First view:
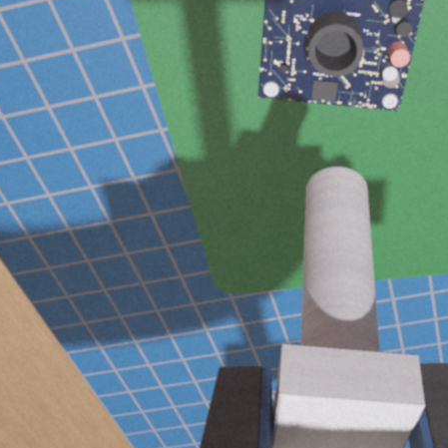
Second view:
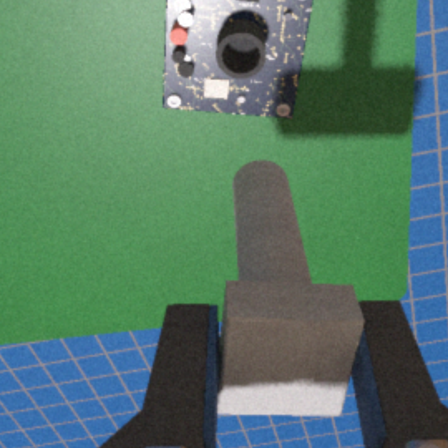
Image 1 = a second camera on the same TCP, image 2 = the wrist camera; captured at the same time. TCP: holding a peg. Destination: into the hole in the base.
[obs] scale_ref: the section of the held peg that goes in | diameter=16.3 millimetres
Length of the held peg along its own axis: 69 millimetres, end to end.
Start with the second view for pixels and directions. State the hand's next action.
Tilt the peg's tail end 2.3° to the left and 6.3° further from the camera, pivoting on its tip. Shift the peg 4.5 mm to the left and 1.3 mm further from the camera. Then push it straight in.
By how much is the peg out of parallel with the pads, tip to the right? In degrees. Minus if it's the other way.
-2.6
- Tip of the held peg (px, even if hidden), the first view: (336, 186)
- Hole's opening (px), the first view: (336, 51)
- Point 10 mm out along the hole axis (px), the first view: (337, 61)
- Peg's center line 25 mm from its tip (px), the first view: (338, 255)
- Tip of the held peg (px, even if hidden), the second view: (259, 181)
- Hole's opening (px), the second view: (241, 56)
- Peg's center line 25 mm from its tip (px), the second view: (267, 231)
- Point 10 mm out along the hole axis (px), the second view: (241, 66)
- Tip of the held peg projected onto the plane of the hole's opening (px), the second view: (251, 53)
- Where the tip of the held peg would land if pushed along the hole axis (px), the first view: (324, 54)
